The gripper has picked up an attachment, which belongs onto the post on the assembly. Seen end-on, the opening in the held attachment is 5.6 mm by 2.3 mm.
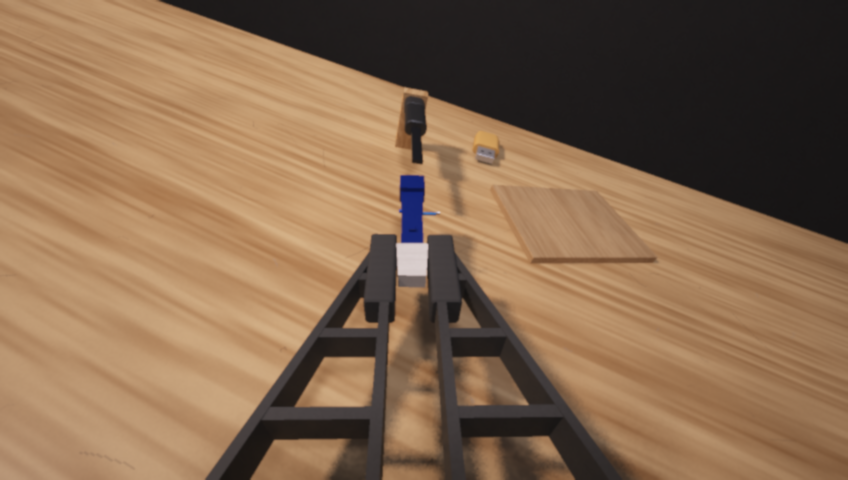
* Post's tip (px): [417, 161]
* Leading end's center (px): [412, 181]
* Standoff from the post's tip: 15.1 mm
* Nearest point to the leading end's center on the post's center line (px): [418, 179]
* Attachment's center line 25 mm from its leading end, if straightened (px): [413, 218]
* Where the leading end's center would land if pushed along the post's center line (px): [411, 163]
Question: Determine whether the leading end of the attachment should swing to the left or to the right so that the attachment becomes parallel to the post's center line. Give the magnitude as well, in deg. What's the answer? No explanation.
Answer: Left, 0.9°
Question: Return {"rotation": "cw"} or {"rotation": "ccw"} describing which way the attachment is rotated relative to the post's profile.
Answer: {"rotation": "ccw"}
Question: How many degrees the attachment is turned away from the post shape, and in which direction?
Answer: 9.0° counterclockwise
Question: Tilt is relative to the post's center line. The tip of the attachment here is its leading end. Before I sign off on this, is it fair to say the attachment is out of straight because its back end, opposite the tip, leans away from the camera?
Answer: No
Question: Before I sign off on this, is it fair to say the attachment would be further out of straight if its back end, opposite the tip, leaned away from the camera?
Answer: No
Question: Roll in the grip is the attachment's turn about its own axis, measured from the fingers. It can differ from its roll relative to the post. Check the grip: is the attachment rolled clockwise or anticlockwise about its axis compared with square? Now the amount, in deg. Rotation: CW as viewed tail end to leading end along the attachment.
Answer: 0.0°
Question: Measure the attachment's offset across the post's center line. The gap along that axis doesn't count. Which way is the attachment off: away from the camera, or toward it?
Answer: away
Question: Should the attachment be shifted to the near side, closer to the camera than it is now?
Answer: Yes
